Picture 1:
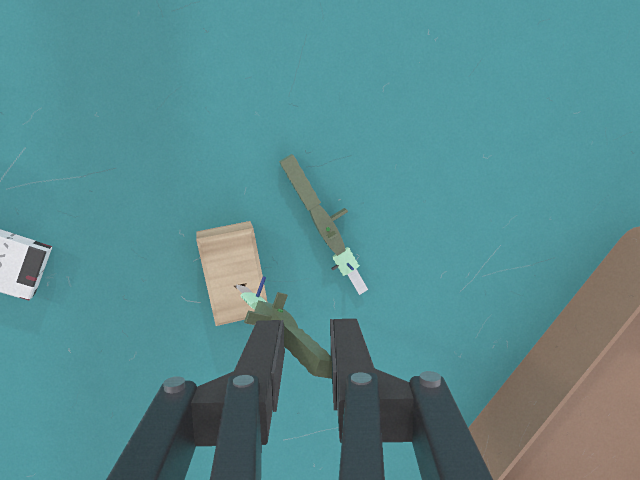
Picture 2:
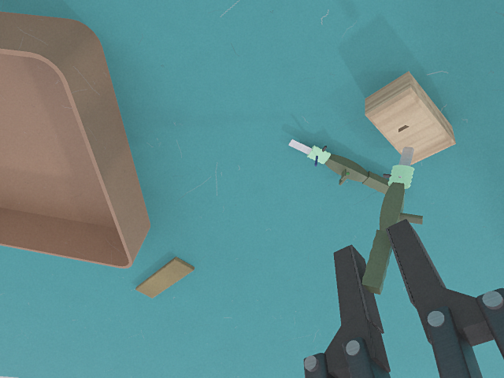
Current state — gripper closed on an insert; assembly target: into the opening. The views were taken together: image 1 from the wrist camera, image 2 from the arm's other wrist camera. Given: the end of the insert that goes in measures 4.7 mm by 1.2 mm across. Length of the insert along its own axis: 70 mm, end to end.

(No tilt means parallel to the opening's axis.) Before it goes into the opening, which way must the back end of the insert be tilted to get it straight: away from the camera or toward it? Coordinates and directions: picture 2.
The back end must be tilted 4° toward the camera.
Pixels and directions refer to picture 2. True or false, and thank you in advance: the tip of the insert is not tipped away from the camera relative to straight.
True
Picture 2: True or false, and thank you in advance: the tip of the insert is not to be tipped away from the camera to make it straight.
False
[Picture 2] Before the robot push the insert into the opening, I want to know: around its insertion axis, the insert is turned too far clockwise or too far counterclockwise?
Too far clockwise
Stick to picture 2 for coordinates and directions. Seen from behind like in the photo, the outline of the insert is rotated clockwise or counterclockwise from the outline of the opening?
clockwise
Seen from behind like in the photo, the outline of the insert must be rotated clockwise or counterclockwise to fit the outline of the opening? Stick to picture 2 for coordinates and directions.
counterclockwise
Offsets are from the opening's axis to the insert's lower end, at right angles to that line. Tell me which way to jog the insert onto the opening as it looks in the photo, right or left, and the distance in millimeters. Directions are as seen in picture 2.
Left, 1.6 millimeters
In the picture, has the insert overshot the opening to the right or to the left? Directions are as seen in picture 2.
It has overshot to the right.
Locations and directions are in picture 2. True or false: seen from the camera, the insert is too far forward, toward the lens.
False
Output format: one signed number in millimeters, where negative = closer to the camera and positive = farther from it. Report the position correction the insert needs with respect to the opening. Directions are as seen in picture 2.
-3.1
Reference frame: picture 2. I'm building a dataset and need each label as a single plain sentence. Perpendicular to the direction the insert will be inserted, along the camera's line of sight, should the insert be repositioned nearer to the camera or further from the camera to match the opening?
It should be repositioned nearer to the camera.
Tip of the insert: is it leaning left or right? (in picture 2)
Right.
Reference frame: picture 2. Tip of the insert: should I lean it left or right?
Left.
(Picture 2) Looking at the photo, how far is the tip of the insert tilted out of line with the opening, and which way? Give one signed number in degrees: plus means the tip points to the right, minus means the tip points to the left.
14°
